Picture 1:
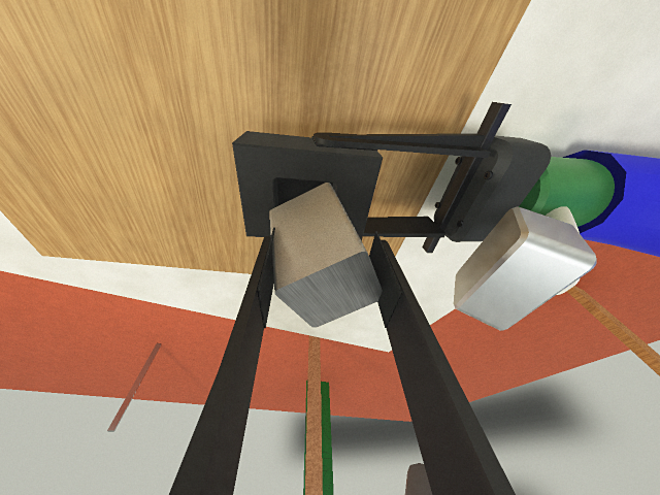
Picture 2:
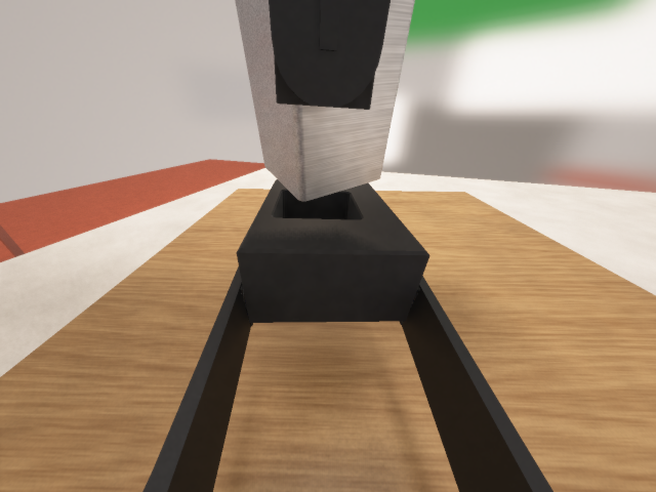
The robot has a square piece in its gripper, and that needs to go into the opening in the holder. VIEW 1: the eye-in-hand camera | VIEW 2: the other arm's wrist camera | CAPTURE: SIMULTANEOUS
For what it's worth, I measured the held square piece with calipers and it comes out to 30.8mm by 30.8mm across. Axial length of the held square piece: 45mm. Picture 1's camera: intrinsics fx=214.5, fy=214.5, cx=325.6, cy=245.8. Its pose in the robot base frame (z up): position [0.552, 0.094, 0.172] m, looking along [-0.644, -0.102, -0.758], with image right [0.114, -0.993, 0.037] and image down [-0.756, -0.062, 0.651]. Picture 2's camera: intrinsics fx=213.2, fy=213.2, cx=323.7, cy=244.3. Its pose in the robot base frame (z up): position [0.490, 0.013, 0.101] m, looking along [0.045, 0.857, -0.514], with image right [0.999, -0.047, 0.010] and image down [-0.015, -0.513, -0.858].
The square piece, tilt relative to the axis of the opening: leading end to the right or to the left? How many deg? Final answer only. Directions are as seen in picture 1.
Left, 11°
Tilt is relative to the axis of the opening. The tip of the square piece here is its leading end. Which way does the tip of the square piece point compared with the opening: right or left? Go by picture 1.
Left
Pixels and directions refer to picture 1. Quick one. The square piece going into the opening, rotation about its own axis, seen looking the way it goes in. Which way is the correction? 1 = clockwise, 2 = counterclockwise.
1
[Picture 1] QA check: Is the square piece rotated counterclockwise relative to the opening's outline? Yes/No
Yes
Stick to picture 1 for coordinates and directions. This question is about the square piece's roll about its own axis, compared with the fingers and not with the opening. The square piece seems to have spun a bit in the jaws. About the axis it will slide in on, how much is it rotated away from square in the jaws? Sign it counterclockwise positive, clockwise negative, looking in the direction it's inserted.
27°
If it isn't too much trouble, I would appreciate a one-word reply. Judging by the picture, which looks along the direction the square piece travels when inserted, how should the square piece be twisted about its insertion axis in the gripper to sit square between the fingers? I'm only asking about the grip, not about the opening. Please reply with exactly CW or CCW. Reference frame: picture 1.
CW
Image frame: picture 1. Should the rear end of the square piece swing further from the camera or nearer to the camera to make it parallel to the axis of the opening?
Nearer
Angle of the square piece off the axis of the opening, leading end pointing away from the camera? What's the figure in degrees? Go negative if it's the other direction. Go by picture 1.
-3
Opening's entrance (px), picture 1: [304, 208]
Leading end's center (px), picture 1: [312, 220]
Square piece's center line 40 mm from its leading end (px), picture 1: [332, 285]
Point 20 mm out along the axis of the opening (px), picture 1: [302, 229]
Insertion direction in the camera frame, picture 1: [-0.05, -0.62, 0.78]
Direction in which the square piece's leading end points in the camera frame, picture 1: [-0.23, -0.66, 0.72]
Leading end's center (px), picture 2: [320, 171]
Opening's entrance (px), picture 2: [317, 202]
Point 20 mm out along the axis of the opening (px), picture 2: [319, 148]
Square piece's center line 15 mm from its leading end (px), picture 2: [320, 123]
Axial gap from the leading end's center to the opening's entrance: 13 mm
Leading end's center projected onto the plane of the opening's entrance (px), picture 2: [318, 206]
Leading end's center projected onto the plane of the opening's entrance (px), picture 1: [312, 208]
